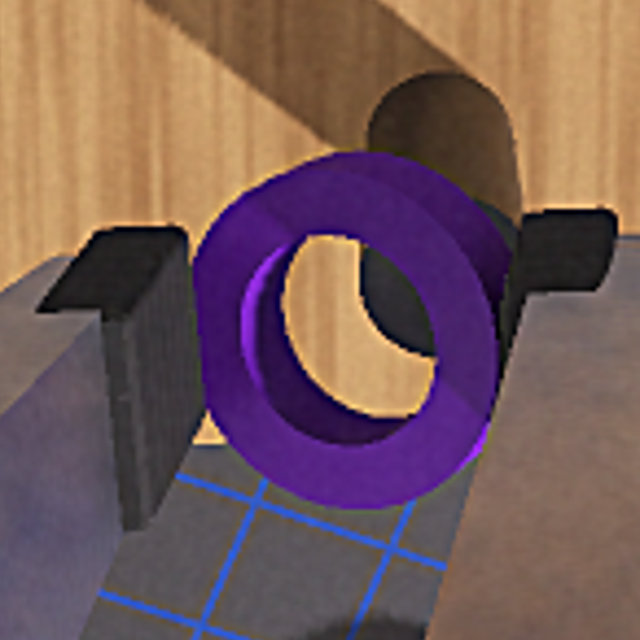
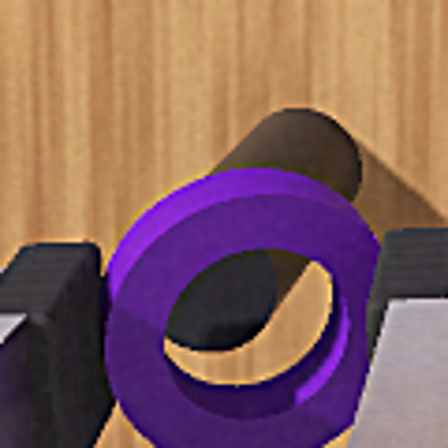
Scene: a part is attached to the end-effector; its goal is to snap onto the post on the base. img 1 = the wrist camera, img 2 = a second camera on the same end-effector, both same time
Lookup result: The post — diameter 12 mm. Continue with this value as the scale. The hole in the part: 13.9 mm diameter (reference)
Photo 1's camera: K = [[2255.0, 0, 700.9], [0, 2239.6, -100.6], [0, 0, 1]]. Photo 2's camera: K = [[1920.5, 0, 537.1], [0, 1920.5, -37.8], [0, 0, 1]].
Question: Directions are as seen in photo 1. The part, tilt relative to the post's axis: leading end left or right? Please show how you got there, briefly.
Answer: Leading end at x=376, y=315
10 mm back along its center line: x=302, y=362
If it were straight, that would be at x=374, y=376
The difference has a component of 72.4 px left
At about 16.38 px/mm, that's 72.4 / 16.38 = 4.4 mm
Its back end leans asin(4.4 / 10) = 26° that way, so its leading end points right
So: Right
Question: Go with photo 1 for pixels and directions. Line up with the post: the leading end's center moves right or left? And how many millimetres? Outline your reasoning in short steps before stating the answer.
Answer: Leading end at x=376, y=315, post at x=446, y=277
Gap along the axis ≈ 5.0 mm
Pushed straight on, it lands at x=377, y=287
Its miss has a component of 69.2 px left
Scale that way ≈ 14.76 px/mm
Offset = 69.2 / 14.76 = 4.7 mm
So: Right, 4.7 mm
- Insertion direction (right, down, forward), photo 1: [-0.13, -0.20, 0.97]
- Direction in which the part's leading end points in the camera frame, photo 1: [0.32, -0.12, 0.94]
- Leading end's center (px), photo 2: x=244, y=303
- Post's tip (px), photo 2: x=204, y=283
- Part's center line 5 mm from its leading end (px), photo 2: x=255, y=331
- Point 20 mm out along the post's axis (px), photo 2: x=119, y=385
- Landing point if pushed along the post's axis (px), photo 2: x=261, y=280
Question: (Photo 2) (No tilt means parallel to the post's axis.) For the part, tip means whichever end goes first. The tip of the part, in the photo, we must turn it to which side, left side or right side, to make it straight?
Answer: right
